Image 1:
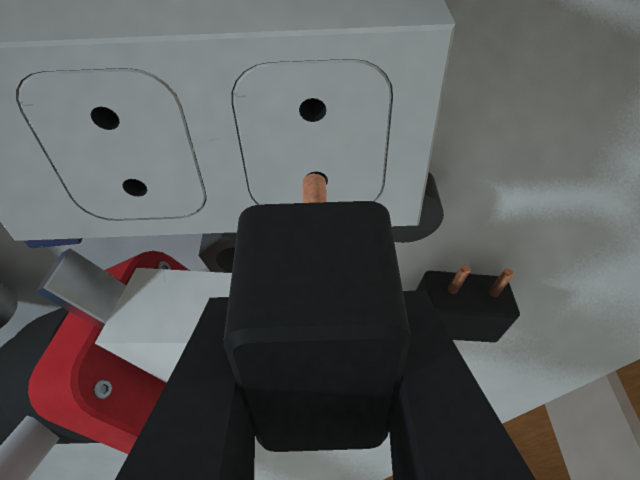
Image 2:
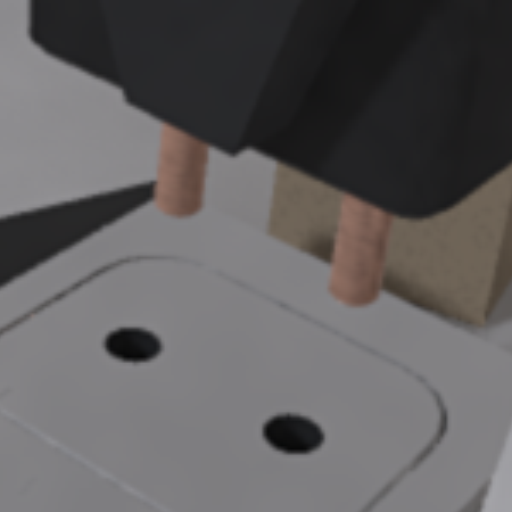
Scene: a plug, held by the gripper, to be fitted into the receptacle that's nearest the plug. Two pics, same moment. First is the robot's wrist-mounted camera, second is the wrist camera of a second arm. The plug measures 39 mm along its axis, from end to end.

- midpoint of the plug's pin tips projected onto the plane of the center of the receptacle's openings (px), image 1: [314, 161]
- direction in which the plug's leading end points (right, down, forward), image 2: [-0.12, 0.87, 0.48]
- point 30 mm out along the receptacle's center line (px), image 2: [246, 108]
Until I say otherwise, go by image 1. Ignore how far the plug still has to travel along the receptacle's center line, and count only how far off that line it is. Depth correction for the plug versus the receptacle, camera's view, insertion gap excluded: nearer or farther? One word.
nearer
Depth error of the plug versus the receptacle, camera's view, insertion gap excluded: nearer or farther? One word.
farther
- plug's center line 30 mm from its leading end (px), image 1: [319, 351]
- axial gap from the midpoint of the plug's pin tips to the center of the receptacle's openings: 17.5 mm
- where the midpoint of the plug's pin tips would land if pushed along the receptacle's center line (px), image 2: [240, 406]
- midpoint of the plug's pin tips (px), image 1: [315, 216]
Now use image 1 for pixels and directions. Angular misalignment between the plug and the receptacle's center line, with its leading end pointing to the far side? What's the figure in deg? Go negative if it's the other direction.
0
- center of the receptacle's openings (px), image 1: [314, 147]
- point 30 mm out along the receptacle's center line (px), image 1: [317, 252]
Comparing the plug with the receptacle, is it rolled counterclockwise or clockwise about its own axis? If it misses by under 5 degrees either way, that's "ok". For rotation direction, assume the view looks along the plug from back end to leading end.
ok
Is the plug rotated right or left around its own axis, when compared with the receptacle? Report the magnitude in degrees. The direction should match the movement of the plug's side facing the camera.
0 degrees
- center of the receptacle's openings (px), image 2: [210, 387]
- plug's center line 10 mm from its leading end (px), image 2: [276, 151]
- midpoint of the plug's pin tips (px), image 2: [262, 250]
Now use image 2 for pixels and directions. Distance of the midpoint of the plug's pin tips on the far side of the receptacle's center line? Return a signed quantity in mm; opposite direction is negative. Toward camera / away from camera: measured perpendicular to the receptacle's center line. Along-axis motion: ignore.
-2.2
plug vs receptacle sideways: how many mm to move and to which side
3.0 mm, left
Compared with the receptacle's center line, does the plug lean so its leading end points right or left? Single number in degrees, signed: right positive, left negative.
0
